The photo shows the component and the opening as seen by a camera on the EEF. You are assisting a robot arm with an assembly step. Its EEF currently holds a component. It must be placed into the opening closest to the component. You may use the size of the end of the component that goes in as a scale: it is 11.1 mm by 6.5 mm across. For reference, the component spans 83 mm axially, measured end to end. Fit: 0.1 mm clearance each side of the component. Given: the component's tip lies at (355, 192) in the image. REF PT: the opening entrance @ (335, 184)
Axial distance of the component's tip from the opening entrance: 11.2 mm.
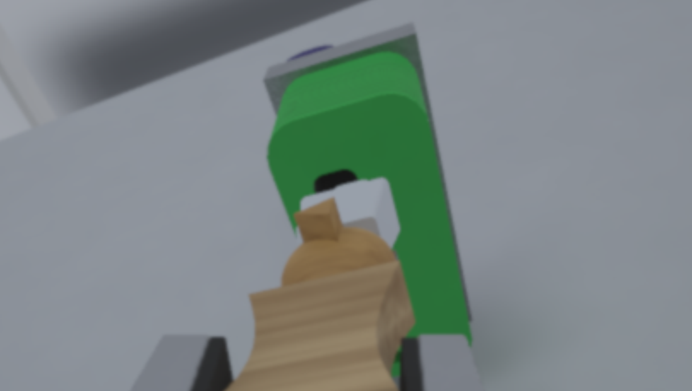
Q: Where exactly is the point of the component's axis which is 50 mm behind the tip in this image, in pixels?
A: (334, 300)

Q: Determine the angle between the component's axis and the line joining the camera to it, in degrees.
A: 20 degrees

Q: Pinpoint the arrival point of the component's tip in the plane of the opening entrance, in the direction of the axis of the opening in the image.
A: (355, 171)

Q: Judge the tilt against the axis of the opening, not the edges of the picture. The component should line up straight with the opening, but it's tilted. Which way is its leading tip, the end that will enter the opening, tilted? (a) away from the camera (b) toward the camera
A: a

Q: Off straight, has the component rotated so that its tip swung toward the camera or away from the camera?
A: Away from the camera

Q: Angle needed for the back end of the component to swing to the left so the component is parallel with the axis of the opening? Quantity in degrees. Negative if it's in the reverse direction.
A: -4

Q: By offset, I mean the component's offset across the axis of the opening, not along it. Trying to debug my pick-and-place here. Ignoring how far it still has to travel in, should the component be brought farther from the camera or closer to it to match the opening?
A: Farther

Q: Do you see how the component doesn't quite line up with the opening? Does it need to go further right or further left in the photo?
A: It needs to go further left.

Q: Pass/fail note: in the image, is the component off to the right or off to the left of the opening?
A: Off to the right

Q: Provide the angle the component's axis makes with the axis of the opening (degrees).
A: 6 degrees
